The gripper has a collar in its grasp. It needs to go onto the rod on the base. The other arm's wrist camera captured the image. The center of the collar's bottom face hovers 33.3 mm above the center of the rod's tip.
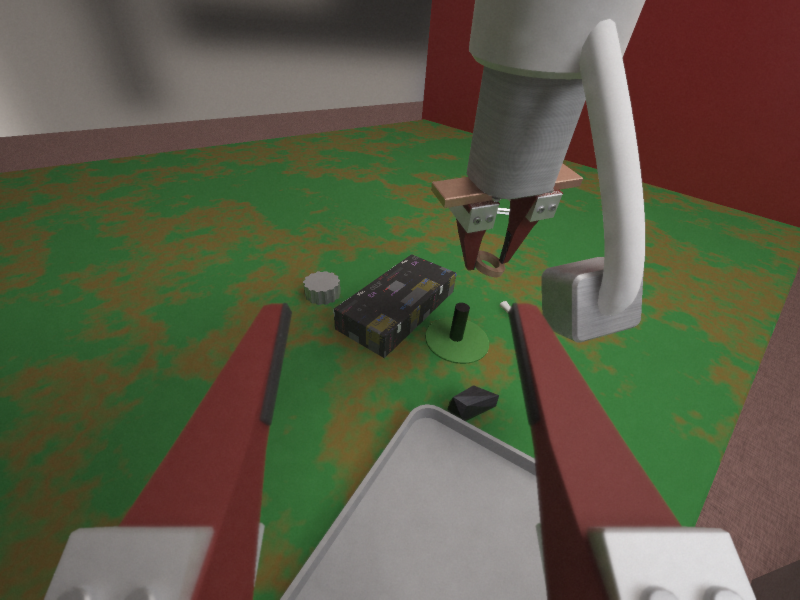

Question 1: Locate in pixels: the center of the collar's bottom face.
(486, 266)

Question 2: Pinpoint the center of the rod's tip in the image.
(462, 307)

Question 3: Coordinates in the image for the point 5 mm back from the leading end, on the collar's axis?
(489, 261)

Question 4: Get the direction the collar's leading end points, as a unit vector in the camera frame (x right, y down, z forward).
[-0.33, 0.72, 0.61]

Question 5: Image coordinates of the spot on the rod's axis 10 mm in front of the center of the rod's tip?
(464, 296)

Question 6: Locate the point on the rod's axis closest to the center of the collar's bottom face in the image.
(470, 271)

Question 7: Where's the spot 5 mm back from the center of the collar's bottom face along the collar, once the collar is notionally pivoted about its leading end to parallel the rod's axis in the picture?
(487, 260)

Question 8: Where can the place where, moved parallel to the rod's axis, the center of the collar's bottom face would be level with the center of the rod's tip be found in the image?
(477, 301)

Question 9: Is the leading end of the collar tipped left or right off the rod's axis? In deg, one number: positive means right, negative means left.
-16

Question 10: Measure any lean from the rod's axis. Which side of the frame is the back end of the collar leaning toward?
Right

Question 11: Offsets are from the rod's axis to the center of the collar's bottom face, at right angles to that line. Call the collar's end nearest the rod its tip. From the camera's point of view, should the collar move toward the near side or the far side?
Toward the near side.
